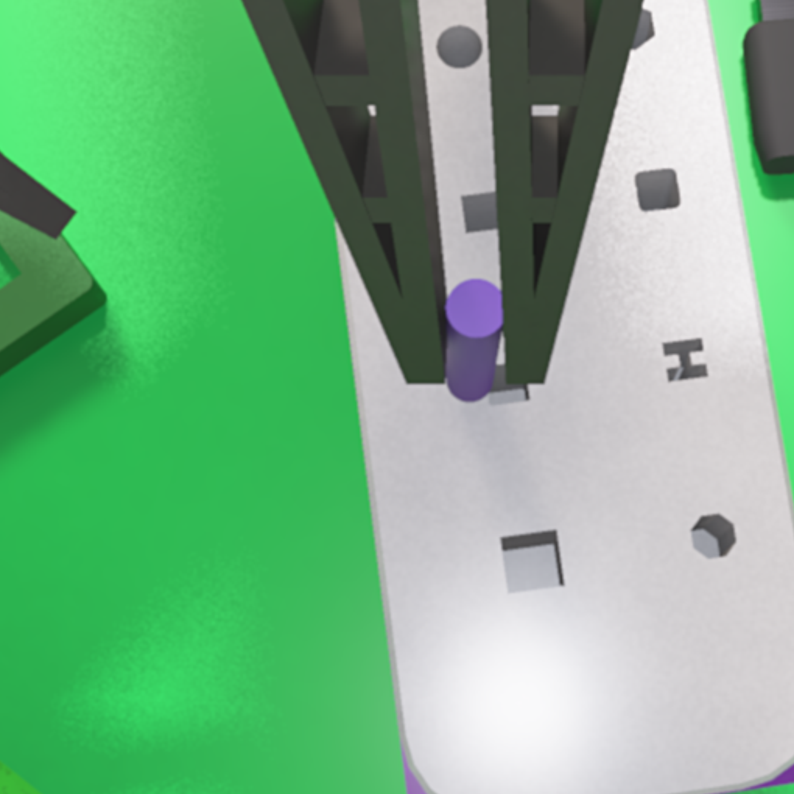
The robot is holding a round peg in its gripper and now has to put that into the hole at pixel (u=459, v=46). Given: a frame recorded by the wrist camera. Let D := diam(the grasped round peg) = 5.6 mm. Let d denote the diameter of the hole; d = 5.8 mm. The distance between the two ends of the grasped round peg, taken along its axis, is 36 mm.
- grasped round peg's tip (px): (469, 379)
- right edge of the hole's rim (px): (482, 44)
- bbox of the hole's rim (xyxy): [436, 25, 482, 68]
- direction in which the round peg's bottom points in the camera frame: [-0.08, 0.09, 0.99]
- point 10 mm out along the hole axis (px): (456, 6)
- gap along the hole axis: 2 mm
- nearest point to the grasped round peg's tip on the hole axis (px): (458, 40)
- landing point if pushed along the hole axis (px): (469, 382)
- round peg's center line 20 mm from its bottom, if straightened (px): (463, 333)
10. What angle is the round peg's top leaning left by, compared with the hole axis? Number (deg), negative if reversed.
-3
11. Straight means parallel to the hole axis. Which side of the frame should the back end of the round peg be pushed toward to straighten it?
Left
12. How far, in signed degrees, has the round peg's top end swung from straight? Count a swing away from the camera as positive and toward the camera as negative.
-4°
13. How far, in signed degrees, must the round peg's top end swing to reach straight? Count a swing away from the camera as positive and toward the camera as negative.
+4°
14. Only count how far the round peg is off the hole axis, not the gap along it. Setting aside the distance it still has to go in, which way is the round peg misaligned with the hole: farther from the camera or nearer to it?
Nearer
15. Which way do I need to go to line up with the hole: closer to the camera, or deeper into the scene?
Deeper into the scene.
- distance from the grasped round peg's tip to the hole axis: 43 mm
